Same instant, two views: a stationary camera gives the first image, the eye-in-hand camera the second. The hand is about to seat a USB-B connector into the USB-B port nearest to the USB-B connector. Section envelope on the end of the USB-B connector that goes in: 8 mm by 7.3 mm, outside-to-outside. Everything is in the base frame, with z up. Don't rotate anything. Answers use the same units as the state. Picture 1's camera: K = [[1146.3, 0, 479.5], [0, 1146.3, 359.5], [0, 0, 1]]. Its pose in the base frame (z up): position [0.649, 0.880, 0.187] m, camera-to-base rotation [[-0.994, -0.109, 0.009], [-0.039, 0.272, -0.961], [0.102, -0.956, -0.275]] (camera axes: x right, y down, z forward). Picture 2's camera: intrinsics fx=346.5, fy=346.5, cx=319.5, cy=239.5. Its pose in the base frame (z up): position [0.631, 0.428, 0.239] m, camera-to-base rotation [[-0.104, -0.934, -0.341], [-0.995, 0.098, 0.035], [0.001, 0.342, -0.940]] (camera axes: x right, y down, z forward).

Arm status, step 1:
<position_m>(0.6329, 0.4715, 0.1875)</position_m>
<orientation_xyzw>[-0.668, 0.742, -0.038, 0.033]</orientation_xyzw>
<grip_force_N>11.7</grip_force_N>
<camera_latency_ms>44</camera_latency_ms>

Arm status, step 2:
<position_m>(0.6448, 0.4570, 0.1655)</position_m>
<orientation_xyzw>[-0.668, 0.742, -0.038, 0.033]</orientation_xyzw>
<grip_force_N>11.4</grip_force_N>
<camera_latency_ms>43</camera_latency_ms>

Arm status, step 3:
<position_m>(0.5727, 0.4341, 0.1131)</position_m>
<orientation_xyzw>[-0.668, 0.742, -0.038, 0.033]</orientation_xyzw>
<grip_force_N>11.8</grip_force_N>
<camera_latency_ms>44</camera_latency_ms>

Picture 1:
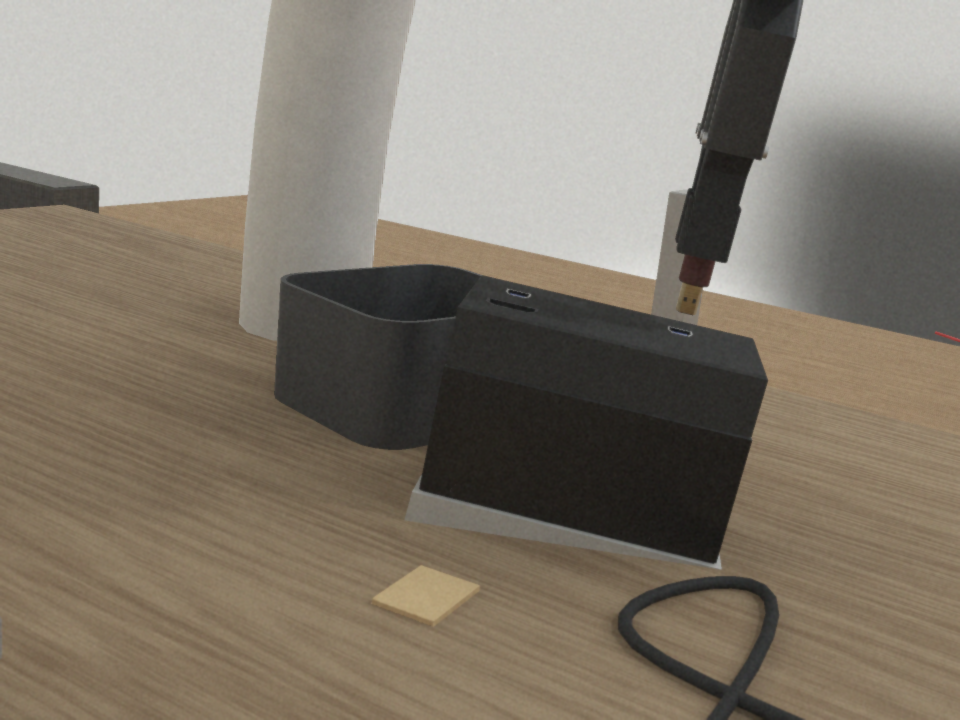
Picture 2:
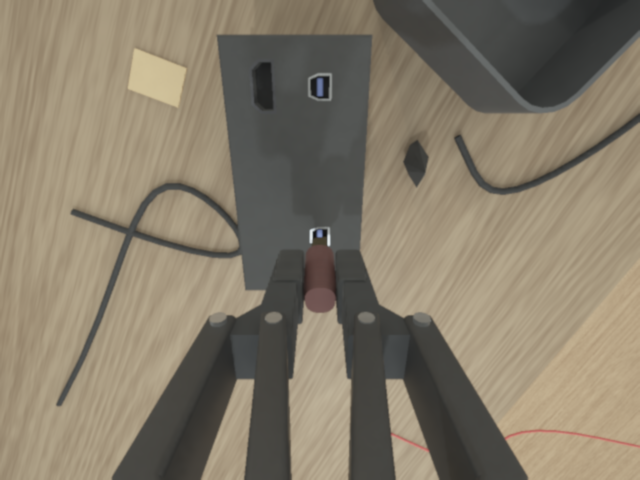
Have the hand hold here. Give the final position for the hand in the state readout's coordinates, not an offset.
(0.5727, 0.4341, 0.1131)
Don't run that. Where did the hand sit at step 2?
(0.6448, 0.4570, 0.1655)
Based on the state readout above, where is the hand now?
(0.5727, 0.4341, 0.1131)
